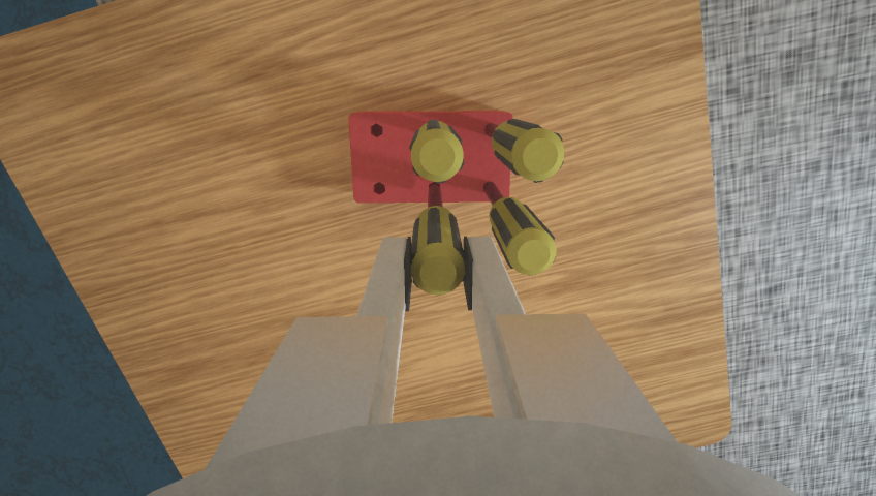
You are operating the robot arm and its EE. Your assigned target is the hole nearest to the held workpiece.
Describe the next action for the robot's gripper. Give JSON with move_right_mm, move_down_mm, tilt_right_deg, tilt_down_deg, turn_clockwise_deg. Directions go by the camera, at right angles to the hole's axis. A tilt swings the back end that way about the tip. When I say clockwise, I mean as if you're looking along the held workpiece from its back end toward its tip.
{"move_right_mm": 0.0, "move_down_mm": 0.0, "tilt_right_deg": 0, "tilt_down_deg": 0, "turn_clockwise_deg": 0}

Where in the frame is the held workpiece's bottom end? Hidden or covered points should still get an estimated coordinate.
(434, 190)

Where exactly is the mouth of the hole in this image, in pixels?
(434, 188)

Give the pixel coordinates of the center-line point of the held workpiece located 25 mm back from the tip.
(434, 199)

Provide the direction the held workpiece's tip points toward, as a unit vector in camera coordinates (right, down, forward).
[-0.02, -0.31, 0.95]

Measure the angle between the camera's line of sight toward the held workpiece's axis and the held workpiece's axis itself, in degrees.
11.3

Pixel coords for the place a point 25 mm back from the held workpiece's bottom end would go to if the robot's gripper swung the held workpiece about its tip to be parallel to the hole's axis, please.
(435, 199)

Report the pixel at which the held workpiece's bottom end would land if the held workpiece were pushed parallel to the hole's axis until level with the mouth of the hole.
(434, 188)
